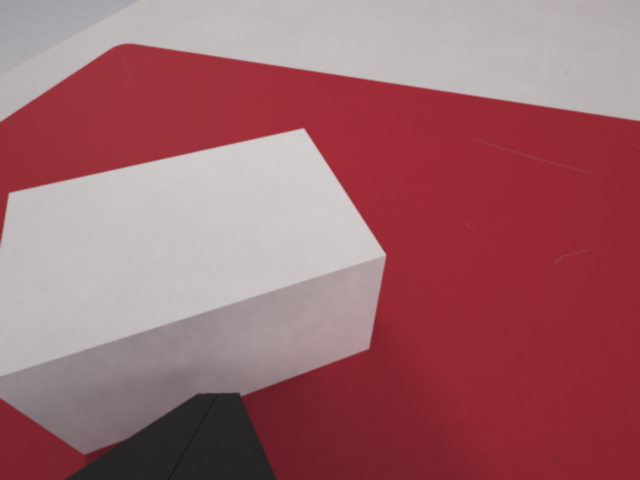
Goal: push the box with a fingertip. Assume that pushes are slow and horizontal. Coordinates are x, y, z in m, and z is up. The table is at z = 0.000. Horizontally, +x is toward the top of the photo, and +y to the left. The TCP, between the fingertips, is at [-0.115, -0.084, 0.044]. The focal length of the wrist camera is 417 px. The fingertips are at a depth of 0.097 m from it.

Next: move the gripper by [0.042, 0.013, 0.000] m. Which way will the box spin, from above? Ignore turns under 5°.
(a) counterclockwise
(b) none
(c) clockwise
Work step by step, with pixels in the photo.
The push goes from [221, 419] to [199, 274].
In the photo, it goes mostly up.
The center of mass is at [203, 277]. Projected to the push's height, it's at [192, 245].
The push's line passes through the center of mass.
Pushing up, through the center of mass, slides it with almost no turn.
Answer: b
